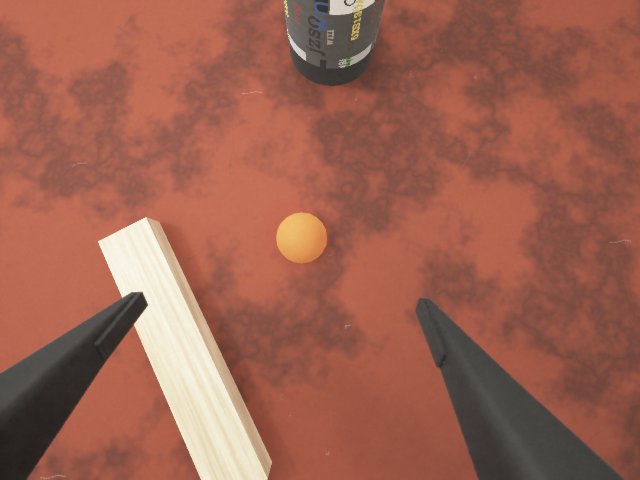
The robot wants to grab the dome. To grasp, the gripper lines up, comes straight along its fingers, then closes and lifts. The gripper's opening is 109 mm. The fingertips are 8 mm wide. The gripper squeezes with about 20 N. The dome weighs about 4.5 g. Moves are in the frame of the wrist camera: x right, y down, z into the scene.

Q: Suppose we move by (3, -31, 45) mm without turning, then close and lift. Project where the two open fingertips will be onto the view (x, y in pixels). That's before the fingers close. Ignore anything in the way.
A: (201, 227) and (393, 231)

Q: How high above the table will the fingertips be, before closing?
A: 11 mm

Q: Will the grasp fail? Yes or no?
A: Yes
